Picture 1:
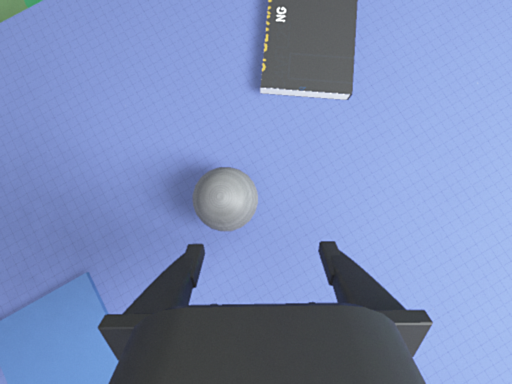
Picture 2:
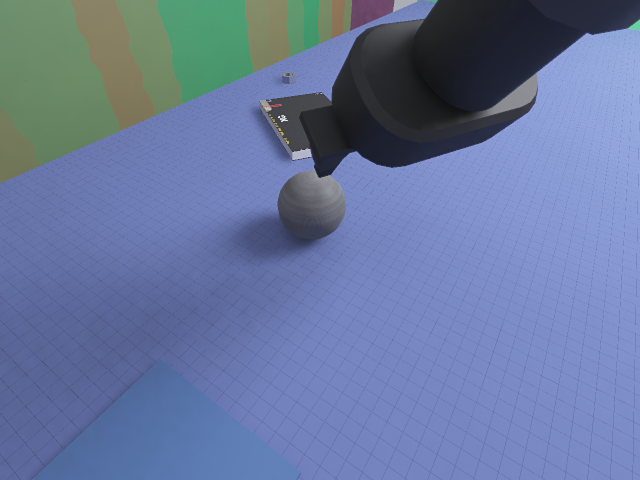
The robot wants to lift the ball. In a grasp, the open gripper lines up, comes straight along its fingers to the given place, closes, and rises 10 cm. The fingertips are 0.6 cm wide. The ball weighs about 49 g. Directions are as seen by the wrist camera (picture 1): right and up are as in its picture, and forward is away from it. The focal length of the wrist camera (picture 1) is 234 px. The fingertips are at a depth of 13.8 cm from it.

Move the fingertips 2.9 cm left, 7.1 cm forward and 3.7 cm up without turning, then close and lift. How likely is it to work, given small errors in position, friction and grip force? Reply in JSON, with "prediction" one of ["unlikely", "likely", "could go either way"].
{"prediction": "likely"}
